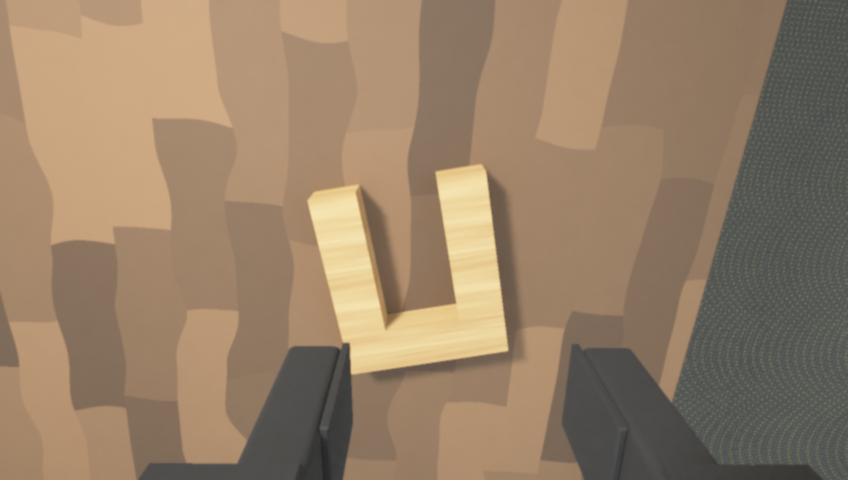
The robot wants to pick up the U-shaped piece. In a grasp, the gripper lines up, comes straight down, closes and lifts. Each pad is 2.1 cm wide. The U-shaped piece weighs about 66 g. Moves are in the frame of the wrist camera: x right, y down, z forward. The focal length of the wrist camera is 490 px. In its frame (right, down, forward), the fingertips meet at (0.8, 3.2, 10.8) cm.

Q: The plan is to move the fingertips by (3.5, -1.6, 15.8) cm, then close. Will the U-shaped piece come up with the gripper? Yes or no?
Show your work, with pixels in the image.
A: Open fingertips: (459, 268) and (546, 269)
Their height above the table: 1.0 cm
Way in: a finger hits the U-shaped piece at (459, 292).
Answer: No

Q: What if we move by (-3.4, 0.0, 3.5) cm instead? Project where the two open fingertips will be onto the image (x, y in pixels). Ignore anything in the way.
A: (252, 348) and (414, 349)

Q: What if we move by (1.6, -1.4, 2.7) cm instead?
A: (424, 304) and (595, 305)

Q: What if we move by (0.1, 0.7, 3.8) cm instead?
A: (373, 369) and (531, 369)
